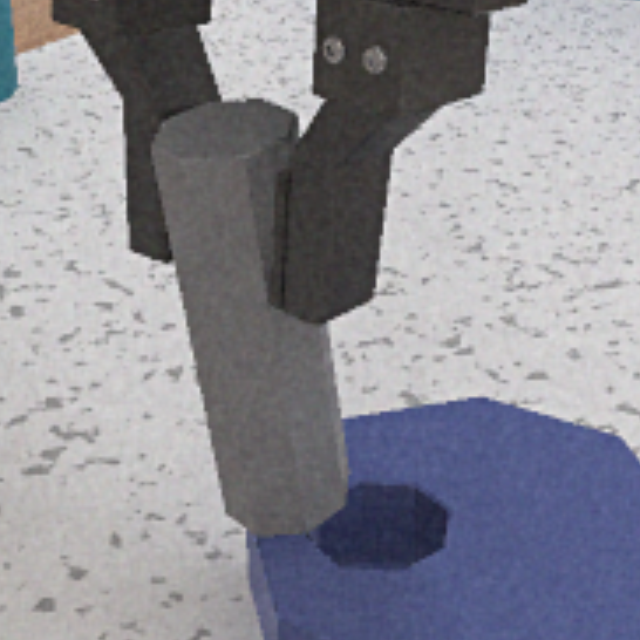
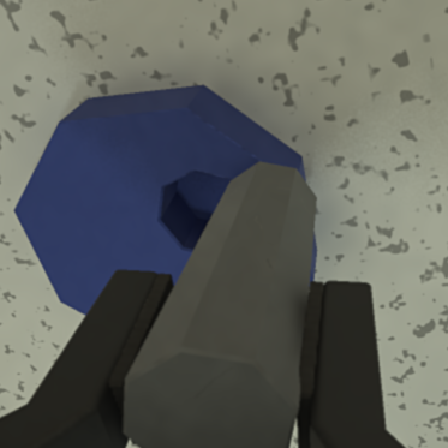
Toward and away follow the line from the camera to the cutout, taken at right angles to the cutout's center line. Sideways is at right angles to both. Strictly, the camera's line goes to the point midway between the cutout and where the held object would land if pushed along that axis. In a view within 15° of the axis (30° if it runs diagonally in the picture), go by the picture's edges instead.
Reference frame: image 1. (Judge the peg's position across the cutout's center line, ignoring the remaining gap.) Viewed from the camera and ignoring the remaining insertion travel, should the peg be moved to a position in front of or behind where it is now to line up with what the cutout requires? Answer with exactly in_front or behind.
in_front
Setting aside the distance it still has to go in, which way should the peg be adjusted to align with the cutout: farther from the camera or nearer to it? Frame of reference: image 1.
Nearer
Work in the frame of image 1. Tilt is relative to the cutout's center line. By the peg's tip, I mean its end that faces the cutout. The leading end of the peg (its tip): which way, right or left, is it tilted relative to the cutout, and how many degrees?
Right, 6°
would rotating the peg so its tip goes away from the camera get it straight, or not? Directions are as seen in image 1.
no
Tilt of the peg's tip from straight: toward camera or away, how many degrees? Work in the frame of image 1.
Away, 5°
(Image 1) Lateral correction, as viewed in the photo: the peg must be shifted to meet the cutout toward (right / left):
Right
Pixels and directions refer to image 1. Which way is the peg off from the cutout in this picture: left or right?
left
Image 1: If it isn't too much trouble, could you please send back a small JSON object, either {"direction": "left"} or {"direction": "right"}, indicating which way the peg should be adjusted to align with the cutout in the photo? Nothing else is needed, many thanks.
{"direction": "right"}
